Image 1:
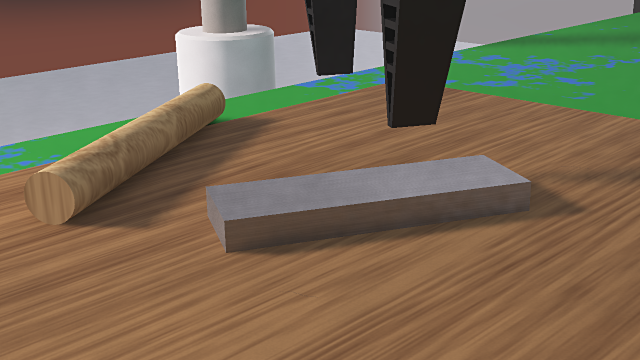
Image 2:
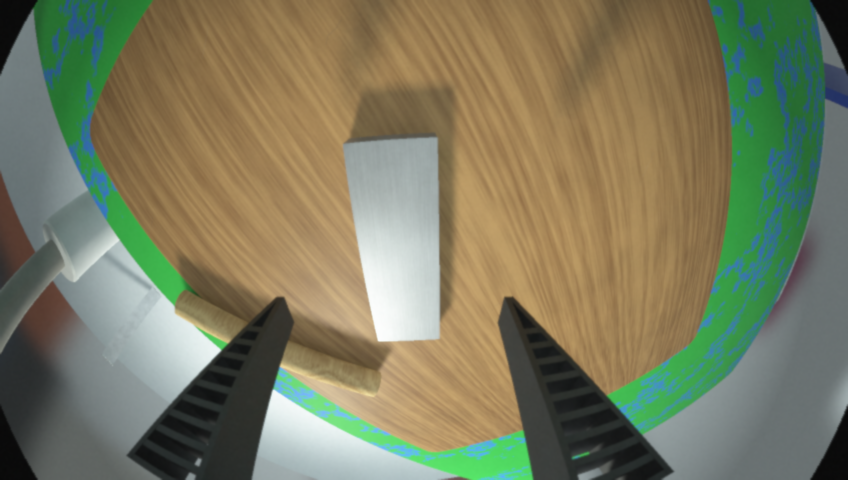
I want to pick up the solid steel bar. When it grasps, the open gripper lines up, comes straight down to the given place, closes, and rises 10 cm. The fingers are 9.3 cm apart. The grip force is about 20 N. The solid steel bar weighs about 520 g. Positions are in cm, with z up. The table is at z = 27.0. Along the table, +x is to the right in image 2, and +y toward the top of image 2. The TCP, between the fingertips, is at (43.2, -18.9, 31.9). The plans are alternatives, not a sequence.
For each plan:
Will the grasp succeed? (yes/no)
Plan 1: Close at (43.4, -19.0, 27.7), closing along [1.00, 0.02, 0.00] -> yes
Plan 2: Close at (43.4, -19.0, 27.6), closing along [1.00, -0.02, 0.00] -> yes
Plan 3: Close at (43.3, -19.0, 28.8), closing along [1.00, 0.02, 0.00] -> no
